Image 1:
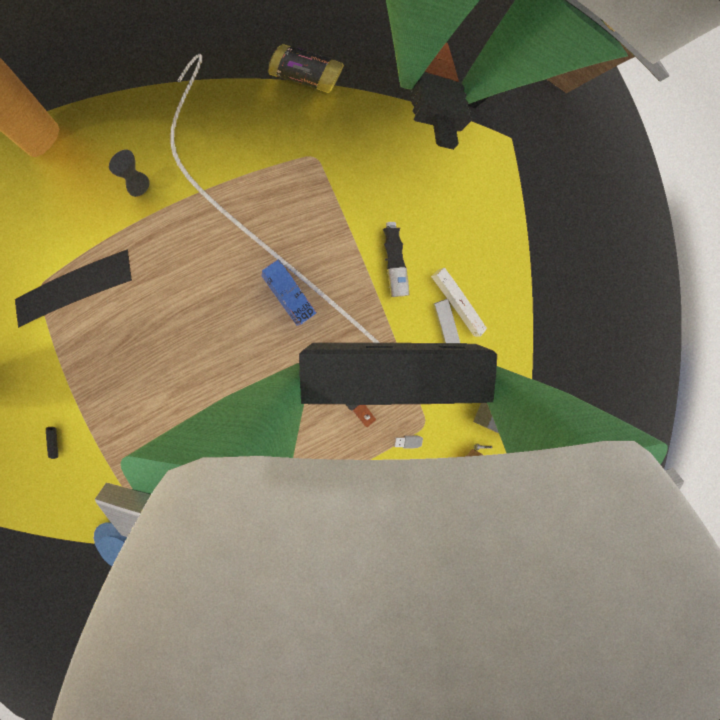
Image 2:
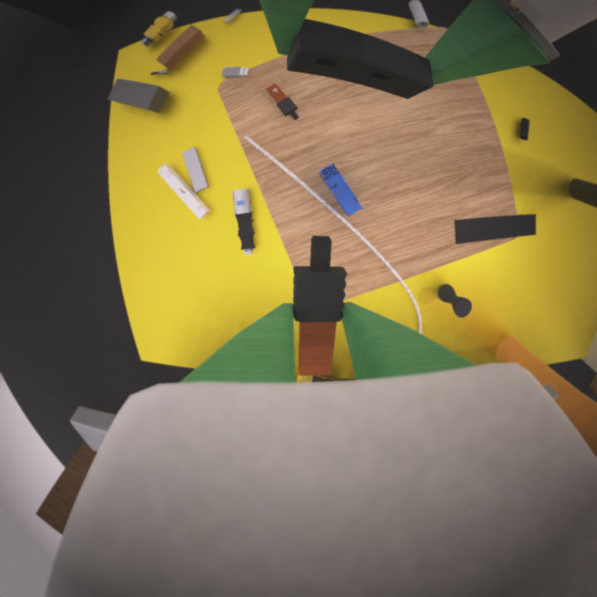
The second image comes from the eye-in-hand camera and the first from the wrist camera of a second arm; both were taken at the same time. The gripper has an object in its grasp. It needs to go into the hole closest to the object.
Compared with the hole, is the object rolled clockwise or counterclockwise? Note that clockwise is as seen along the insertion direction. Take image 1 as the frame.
counterclockwise

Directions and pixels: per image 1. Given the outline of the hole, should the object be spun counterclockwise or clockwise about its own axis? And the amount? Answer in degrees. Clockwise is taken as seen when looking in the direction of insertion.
14.2 deg clockwise

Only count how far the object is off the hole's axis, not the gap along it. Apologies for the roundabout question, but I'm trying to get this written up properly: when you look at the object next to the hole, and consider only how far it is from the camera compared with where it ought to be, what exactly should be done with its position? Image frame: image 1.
Move it closer to the camera

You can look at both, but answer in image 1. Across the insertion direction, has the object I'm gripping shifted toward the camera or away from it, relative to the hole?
It has shifted away from the camera.

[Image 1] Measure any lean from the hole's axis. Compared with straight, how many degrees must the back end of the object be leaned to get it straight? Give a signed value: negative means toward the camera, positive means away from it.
-6.3°

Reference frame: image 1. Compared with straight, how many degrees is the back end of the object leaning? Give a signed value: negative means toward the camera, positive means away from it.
+6.3°

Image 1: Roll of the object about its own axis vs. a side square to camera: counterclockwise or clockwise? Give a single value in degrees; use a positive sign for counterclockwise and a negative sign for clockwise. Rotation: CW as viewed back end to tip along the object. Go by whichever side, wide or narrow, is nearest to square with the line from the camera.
+32.1
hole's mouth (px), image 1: (452, 347)
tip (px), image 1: (447, 146)
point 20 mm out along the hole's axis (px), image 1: (454, 282)
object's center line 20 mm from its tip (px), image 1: (440, 105)
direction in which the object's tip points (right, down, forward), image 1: [0.02, 1.00, 0.06]
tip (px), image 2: (321, 236)
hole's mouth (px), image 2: (326, 63)
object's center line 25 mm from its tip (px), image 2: (318, 300)
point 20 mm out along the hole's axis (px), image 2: (327, 106)
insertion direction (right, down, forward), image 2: [0.01, -0.95, -0.30]
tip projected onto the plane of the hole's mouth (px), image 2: (321, 67)
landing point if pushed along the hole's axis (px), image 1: (452, 345)
